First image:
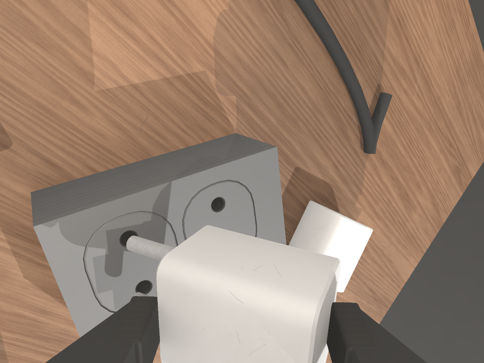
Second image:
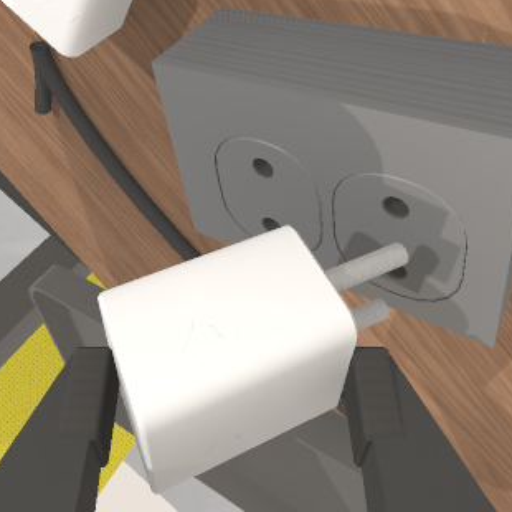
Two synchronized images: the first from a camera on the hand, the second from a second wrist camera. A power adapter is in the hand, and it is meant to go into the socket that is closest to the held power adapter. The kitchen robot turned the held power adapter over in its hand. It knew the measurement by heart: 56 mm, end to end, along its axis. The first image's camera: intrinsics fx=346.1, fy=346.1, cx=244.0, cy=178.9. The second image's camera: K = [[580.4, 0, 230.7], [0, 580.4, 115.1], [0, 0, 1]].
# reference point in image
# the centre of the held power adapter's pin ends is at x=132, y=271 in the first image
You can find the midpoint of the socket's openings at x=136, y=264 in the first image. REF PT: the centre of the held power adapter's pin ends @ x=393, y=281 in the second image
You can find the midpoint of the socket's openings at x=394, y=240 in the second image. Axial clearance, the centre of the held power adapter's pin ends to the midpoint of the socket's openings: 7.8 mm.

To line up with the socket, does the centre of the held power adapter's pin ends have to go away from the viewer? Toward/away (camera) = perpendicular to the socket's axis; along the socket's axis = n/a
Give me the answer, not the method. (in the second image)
no
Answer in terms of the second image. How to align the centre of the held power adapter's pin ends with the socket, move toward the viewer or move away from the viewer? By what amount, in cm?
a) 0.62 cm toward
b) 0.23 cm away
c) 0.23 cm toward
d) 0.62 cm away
c
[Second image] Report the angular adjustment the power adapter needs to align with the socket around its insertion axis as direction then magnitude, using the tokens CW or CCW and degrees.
CCW 10
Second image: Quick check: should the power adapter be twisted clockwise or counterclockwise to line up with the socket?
counterclockwise
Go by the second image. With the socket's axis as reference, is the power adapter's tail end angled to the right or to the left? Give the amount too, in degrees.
left, 33°
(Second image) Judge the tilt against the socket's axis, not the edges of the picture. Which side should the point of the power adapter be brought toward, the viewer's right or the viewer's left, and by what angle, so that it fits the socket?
The viewer's left, 33°
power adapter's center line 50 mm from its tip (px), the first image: x=297, y=329
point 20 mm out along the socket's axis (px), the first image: x=156, y=299
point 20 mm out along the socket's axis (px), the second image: x=357, y=312
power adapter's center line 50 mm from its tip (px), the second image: x=159, y=380
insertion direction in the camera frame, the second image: [0.54, -0.55, 0.64]
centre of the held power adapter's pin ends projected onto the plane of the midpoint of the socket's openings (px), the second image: x=406, y=254
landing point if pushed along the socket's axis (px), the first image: x=126, y=259
